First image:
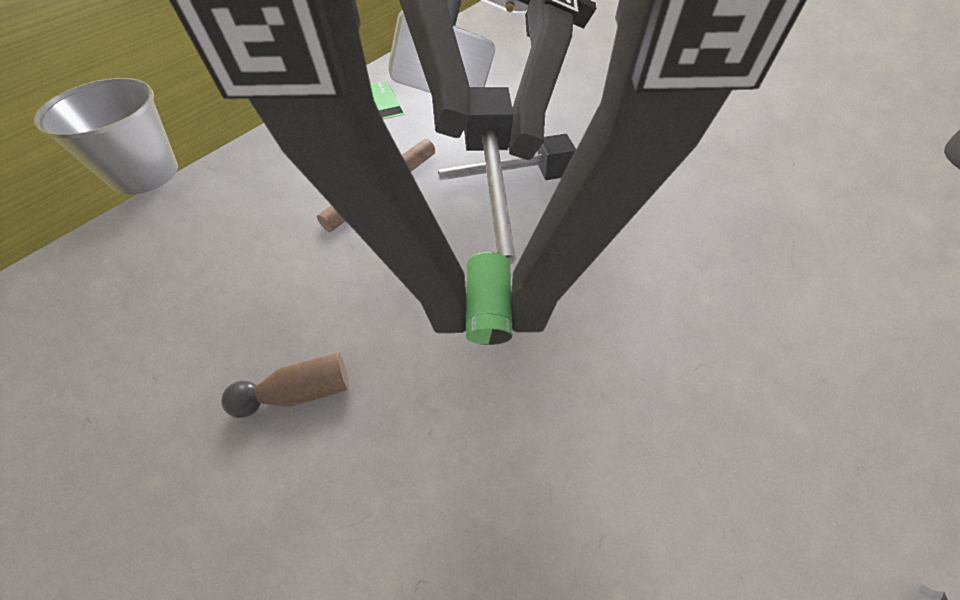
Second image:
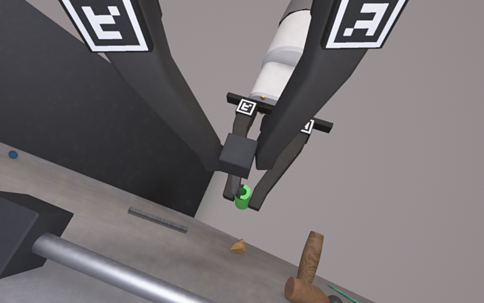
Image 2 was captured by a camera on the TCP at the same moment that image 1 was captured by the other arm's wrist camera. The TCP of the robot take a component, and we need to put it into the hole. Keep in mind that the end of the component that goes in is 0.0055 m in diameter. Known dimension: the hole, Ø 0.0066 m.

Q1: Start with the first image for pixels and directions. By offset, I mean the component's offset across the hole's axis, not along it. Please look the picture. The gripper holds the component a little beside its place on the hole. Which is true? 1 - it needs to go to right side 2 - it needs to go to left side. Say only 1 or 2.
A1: 2

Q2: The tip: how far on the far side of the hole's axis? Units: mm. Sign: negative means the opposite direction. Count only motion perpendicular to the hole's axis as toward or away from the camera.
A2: 2.7

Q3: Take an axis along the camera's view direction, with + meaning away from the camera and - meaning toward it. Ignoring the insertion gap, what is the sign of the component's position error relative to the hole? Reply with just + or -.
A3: +

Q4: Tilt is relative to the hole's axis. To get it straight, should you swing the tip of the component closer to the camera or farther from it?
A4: farther

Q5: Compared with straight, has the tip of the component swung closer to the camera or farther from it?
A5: closer
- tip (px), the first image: [507, 261]
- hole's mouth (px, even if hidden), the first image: [488, 262]
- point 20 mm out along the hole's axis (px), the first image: [488, 207]
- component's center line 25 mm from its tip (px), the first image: [498, 200]
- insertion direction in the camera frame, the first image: [-0.01, 0.91, -0.42]
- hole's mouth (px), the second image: [242, 191]
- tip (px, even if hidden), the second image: [234, 191]
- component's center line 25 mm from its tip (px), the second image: [235, 180]
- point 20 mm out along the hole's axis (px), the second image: [242, 180]
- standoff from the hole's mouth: 1.7 mm
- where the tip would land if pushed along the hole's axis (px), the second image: [234, 192]
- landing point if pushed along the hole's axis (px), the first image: [507, 266]

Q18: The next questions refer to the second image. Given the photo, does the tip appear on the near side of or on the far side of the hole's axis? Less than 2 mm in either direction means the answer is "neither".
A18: neither
